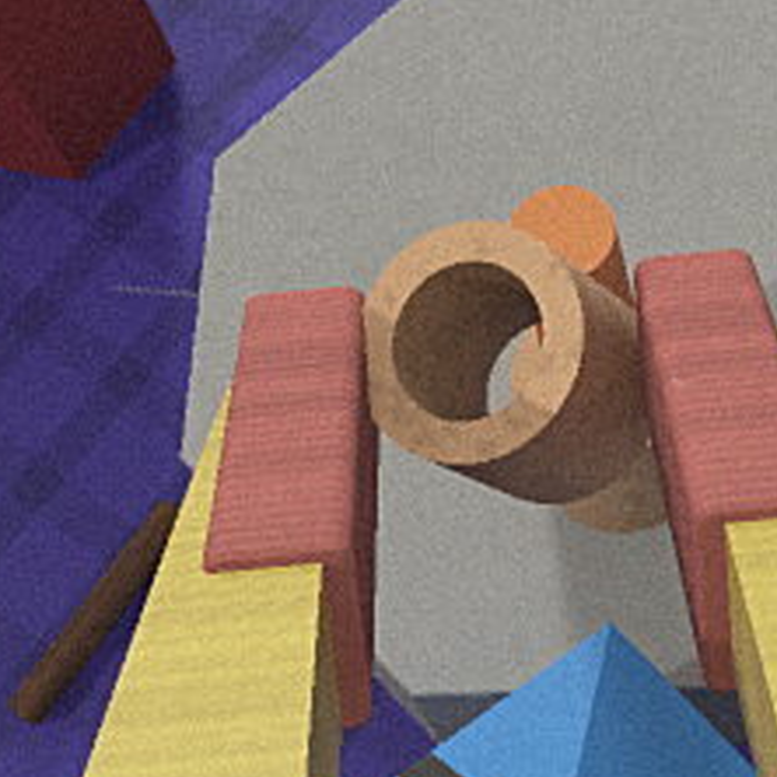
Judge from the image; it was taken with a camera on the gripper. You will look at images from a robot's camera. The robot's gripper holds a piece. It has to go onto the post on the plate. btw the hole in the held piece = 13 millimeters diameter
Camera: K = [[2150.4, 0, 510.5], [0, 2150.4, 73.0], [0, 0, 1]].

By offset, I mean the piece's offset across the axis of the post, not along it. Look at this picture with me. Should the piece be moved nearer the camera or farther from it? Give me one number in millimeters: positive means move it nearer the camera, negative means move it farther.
-18.5 mm

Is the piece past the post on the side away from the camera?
No

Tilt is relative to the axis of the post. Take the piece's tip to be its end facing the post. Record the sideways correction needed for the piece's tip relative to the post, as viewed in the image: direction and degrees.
Left, 15°

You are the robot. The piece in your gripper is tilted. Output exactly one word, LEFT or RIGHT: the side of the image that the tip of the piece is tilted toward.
RIGHT

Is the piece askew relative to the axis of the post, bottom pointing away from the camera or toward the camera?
away

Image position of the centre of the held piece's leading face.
(556, 391)

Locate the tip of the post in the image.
(560, 232)

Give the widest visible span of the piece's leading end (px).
225 px

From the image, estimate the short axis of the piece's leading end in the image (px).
205 px

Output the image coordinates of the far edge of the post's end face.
(546, 188)

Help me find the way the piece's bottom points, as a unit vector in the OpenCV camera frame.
[0.36, 0.33, 0.87]

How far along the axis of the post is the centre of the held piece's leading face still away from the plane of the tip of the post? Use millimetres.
5.5 mm

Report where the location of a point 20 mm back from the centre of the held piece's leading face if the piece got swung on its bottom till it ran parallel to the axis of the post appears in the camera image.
(519, 283)

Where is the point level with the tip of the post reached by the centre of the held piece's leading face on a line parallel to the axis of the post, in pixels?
(565, 418)
